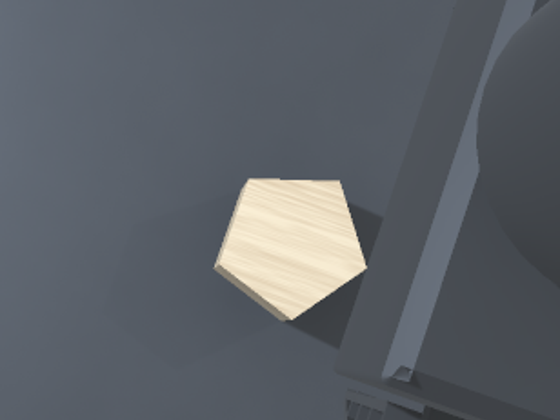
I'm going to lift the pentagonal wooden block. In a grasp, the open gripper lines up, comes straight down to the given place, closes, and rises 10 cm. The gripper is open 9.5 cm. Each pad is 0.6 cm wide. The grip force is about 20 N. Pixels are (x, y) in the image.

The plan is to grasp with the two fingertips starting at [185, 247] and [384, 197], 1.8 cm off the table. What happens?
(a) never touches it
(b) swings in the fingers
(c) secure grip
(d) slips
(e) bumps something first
c
